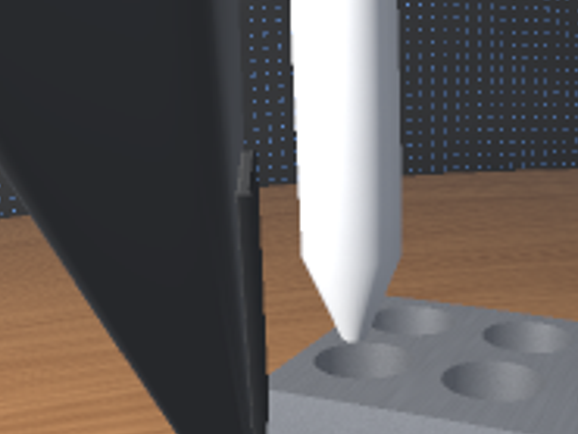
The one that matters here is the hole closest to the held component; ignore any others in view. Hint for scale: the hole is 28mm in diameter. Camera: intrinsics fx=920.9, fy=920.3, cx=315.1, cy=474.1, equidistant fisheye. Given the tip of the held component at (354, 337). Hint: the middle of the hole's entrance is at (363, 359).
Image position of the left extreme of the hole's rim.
(313, 360)
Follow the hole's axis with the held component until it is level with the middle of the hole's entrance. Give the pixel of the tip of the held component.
(354, 354)
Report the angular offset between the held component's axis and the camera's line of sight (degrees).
70
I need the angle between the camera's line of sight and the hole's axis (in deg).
69
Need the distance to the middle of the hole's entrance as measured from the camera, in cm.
25.6 cm
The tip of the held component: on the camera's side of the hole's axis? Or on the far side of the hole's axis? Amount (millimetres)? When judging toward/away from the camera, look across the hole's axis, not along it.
Can't tell exactly from this view: somewhere between 1.0 mm to the camera's side and 10.0 mm to the far side. A closer look or another angle would help.
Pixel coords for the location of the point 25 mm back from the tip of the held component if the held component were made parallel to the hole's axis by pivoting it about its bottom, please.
(352, 251)
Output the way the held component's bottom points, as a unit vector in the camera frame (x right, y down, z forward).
[0.04, 0.88, 0.47]
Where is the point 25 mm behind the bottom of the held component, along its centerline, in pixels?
(351, 251)
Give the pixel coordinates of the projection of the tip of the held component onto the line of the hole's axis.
(363, 343)
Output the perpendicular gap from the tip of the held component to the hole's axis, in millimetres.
5.2
